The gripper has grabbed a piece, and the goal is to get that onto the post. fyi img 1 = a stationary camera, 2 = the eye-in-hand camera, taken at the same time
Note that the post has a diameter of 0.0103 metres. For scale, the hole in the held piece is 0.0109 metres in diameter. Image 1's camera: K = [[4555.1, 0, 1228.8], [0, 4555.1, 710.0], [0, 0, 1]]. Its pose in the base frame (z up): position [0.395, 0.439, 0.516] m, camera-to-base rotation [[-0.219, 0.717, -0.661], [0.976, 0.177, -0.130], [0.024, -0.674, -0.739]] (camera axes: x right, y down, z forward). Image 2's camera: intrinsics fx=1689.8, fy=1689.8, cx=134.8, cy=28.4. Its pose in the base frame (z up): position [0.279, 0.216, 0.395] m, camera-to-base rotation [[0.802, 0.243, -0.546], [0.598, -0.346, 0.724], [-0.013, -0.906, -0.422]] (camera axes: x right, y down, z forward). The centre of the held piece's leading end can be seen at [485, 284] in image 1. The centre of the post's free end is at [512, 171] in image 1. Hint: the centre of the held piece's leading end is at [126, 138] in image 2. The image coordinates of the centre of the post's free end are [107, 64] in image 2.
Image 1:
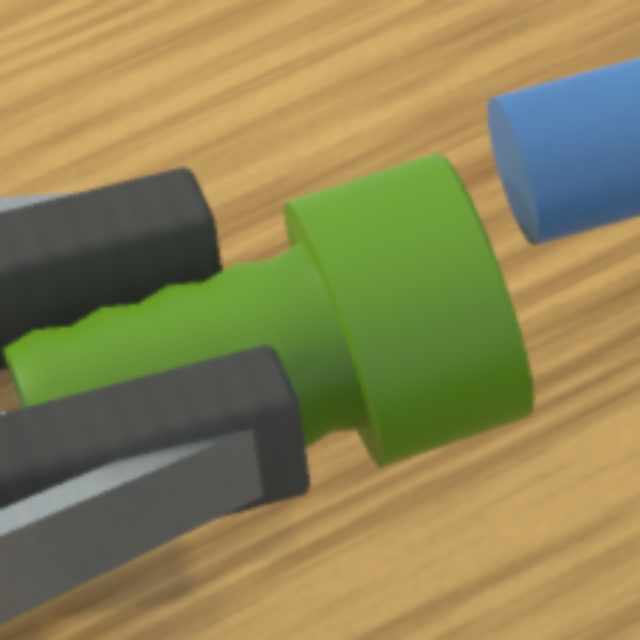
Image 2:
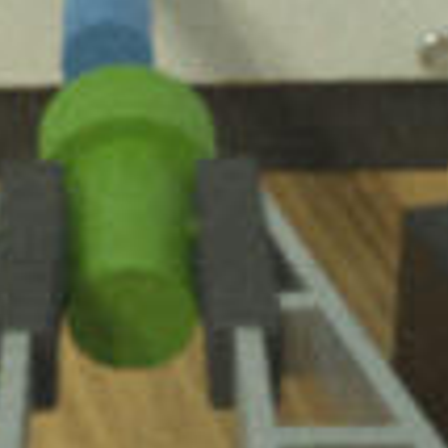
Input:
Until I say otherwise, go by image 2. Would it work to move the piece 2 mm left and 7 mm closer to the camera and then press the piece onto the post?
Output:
No. Tilt the piece's tail end 4° closer to the camera, pivoting on its leading end. Then make that move, and push it straight on.
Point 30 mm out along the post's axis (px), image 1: [73, 292]
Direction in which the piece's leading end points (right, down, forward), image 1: [0.90, -0.34, 0.26]
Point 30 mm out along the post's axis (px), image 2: [107, 207]
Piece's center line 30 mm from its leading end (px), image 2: [132, 310]
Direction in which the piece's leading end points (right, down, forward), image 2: [-0.02, -0.48, 0.88]
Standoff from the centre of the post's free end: 3 mm
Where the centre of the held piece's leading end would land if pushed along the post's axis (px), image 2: [126, 124]
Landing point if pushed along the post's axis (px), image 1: [532, 271]
